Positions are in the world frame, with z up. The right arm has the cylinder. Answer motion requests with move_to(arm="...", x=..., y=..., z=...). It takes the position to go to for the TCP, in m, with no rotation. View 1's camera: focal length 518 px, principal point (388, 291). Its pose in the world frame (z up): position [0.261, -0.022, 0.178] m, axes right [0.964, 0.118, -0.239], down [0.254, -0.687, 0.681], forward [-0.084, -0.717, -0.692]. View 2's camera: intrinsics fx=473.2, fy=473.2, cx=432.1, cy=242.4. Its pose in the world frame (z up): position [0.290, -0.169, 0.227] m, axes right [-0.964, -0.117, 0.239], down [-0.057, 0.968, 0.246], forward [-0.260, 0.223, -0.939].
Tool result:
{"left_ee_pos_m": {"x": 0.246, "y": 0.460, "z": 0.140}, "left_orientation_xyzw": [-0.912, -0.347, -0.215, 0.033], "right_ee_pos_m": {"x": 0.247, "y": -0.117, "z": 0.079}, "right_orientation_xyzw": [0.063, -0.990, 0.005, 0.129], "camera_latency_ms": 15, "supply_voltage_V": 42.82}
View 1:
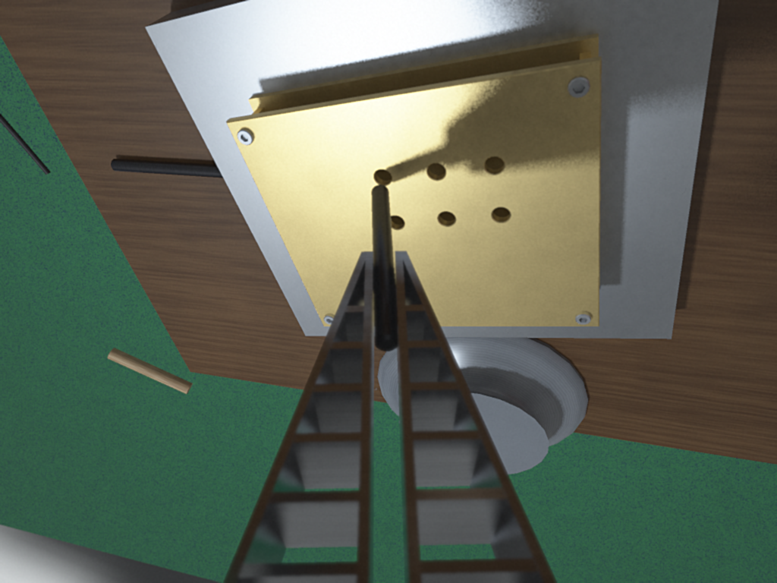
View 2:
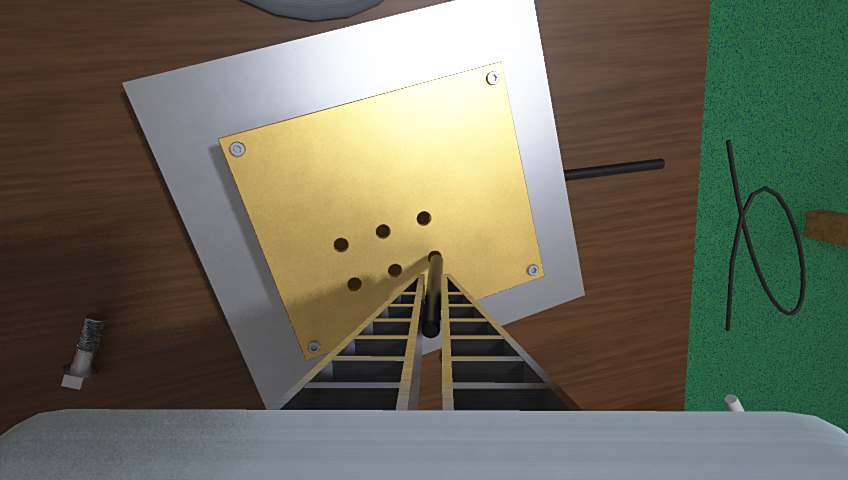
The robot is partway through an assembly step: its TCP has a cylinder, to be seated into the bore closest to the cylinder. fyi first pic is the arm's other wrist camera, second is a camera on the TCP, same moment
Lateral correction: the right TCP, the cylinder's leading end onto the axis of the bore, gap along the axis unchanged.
move_to(arm="right", x=0.246, y=-0.116, z=0.079)
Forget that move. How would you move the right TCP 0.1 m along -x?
move_to(arm="right", x=0.147, y=-0.117, z=0.079)
